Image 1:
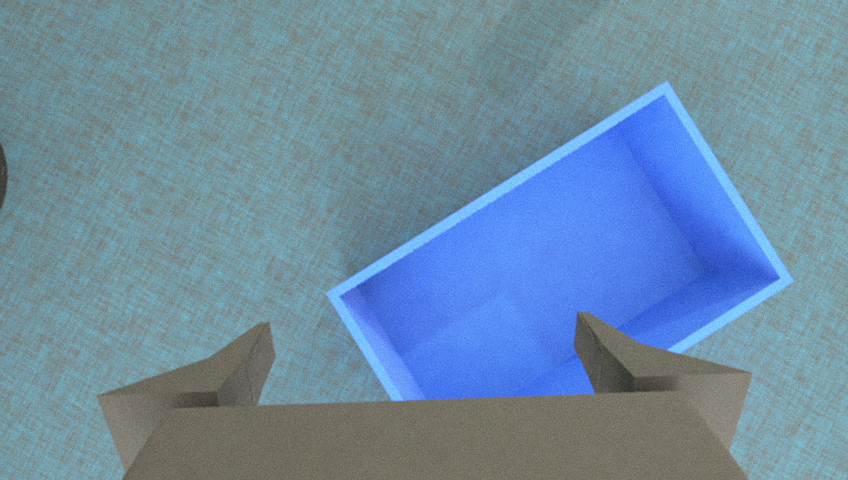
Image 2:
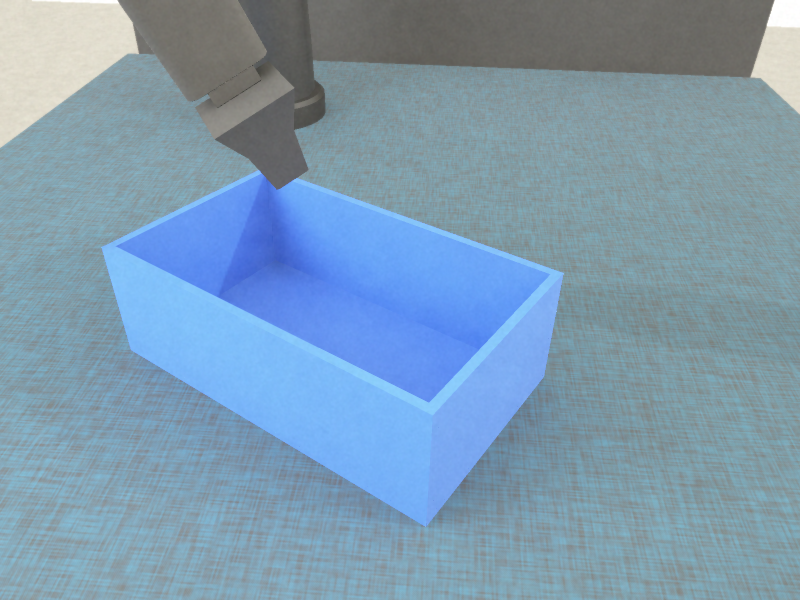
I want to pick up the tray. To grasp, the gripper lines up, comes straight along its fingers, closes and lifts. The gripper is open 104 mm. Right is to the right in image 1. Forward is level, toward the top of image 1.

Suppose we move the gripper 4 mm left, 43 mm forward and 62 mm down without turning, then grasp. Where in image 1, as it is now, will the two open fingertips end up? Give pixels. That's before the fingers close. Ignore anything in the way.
[303, 222] and [525, 215]

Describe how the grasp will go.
It's held firmly, and lifts cleanly.
